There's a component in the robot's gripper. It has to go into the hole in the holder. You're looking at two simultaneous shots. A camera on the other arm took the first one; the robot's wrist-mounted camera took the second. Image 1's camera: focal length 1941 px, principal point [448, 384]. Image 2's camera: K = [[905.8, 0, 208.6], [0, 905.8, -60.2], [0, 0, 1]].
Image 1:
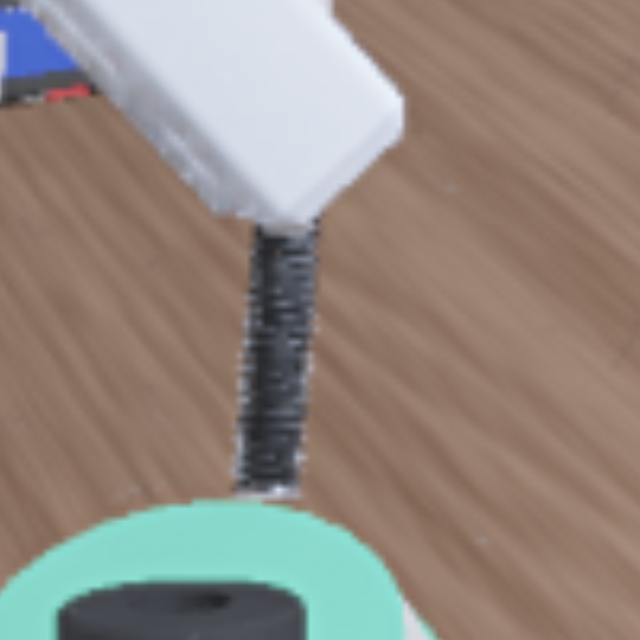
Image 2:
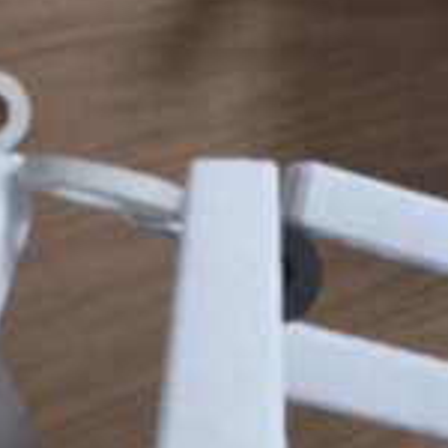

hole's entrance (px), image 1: [180, 601]
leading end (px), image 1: [265, 496]
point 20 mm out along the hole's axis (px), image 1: [173, 259]
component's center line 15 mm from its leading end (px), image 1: [283, 275]
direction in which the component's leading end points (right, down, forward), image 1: [-0.06, 0.99, -0.16]
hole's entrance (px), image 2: [273, 272]
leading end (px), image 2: [173, 222]
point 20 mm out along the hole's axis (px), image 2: [277, 278]
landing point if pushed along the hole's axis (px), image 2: [175, 222]
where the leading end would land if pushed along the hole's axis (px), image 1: [266, 549]

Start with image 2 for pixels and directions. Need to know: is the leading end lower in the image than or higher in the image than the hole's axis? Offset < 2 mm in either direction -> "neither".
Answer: higher

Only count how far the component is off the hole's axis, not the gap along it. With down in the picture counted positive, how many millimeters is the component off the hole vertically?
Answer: -7.1 mm

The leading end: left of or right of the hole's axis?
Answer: left

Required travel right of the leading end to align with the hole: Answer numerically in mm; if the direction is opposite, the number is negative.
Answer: +14.8

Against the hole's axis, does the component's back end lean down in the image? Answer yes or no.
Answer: no

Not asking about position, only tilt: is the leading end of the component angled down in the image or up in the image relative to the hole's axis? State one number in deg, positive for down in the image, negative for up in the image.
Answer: +7.4

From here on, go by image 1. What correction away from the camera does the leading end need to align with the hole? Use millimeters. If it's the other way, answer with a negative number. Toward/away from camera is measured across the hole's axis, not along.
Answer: -15.5

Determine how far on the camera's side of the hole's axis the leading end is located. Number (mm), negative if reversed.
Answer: -15.5

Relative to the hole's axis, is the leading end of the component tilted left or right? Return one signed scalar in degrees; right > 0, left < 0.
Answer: -5.9

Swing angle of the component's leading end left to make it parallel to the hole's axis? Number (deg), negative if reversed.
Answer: -5.9
